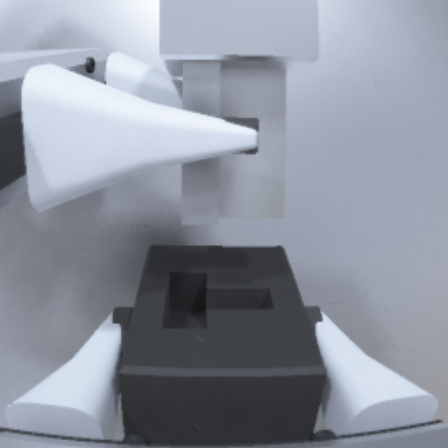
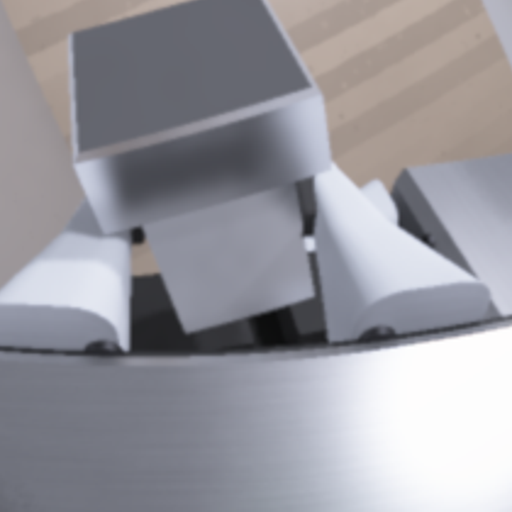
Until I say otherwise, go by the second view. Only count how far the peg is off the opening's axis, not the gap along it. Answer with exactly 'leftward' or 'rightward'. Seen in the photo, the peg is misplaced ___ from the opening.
leftward

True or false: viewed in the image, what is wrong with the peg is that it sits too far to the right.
False

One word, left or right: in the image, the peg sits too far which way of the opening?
left

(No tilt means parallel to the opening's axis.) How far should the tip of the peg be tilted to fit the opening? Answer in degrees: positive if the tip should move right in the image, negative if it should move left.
-11°

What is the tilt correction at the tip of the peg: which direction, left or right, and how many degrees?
Left, 11°

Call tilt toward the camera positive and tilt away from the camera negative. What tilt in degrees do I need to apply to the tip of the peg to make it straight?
+4°

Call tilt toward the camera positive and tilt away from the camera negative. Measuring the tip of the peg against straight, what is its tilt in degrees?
-4°
